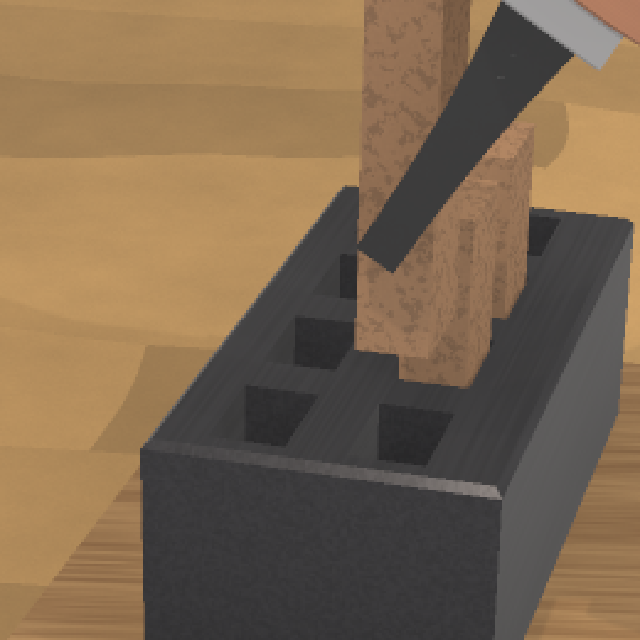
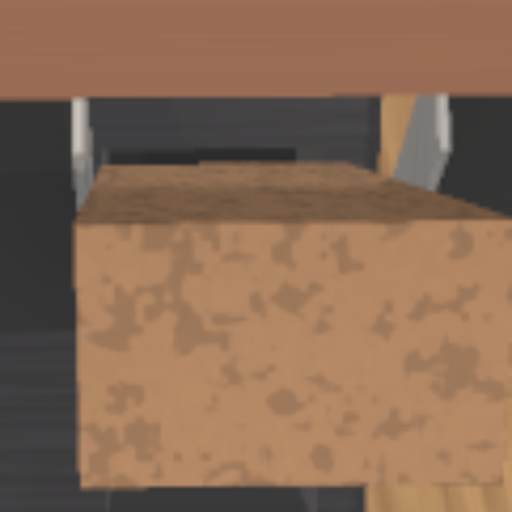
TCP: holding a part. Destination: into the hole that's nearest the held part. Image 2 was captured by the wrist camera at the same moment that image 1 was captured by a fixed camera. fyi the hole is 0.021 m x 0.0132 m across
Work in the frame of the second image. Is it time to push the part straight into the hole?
Yes. It's lined up and straight, so slide it straight in.
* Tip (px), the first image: (406, 330)
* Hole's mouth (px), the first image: (402, 434)
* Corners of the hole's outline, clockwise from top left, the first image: (379, 403), (455, 413), (426, 466), (347, 455)
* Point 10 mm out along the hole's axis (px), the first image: (404, 378)
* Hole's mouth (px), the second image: (213, 222)
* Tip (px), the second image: (222, 239)
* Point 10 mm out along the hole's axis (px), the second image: (218, 231)
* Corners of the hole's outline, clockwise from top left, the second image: (100, 149), (327, 148), (323, 293), (103, 295)
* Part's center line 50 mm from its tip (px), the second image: (273, 322)
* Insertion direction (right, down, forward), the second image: [0.00, -0.33, 0.95]
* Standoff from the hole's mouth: 18.6 mm
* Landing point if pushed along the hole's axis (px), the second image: (213, 221)
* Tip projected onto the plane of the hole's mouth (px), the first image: (402, 434)
